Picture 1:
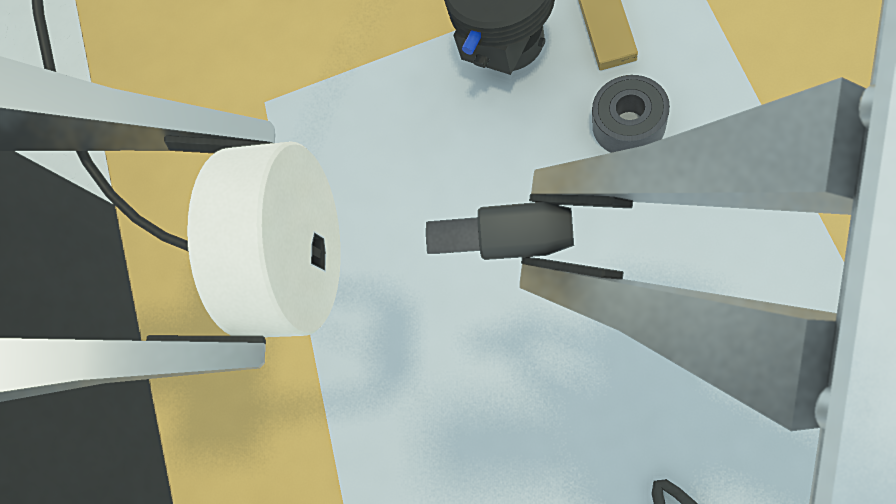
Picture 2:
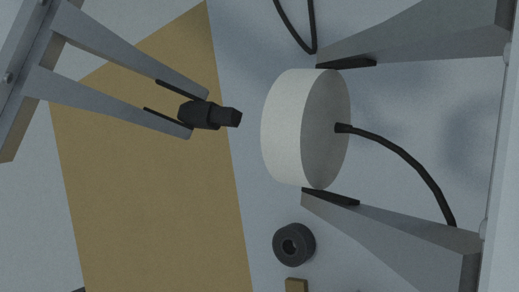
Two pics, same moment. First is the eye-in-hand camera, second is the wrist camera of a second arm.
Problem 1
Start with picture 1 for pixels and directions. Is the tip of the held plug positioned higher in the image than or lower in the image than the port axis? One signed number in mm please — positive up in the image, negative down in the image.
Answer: +1
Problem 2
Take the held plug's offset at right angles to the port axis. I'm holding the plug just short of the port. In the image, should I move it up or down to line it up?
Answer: down
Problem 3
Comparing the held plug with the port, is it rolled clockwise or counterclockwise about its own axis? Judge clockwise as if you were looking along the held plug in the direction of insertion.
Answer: Counterclockwise
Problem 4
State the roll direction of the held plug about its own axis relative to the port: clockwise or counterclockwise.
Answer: Counterclockwise
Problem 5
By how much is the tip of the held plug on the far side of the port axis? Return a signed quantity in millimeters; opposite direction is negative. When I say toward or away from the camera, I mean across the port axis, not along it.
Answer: -5
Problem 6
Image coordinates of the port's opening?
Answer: [318, 251]
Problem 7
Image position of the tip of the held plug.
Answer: [429, 238]
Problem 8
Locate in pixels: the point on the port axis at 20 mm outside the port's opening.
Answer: [398, 245]
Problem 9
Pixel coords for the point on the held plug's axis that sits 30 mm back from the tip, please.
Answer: [564, 227]
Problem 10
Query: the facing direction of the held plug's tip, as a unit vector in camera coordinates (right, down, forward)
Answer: [-0.98, 0.07, 0.20]
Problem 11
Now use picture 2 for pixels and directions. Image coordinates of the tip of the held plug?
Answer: [236, 118]
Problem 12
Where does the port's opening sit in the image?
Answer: [299, 124]
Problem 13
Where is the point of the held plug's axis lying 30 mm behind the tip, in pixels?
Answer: [186, 113]
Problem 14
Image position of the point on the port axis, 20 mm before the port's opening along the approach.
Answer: [259, 120]
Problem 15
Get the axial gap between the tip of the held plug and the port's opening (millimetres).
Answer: 29 mm
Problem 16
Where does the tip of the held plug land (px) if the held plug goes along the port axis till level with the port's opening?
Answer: [293, 123]
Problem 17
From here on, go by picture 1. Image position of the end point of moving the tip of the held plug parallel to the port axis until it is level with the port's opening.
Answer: [309, 246]
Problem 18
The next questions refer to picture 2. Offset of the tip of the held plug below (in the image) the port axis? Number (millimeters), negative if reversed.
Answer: 0
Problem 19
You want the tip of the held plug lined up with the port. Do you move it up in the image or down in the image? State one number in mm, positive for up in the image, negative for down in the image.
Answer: 0
